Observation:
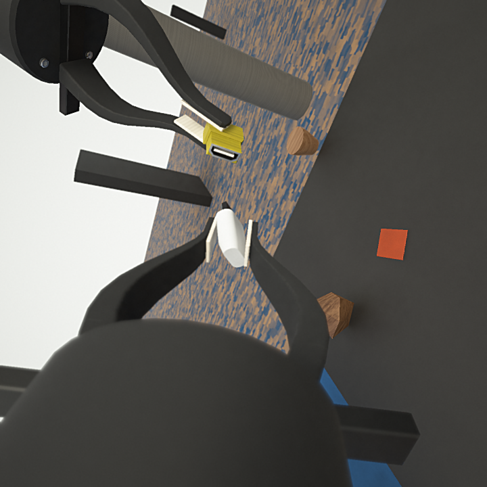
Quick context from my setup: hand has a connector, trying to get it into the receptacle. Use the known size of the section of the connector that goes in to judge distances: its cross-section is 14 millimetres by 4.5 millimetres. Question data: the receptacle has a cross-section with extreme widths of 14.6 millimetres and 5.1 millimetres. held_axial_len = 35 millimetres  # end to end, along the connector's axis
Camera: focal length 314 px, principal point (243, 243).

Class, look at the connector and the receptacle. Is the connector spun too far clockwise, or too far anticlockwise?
clockwise
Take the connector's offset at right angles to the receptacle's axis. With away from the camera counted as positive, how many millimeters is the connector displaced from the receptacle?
23.6 mm
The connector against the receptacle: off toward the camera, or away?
away
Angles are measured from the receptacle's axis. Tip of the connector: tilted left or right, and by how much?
Left by 3°
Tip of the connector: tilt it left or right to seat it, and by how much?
Right by 3°
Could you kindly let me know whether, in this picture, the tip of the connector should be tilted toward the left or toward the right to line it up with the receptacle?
The tip should be tilted toward the right.
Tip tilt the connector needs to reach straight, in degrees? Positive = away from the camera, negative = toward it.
-6°
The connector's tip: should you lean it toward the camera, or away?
toward
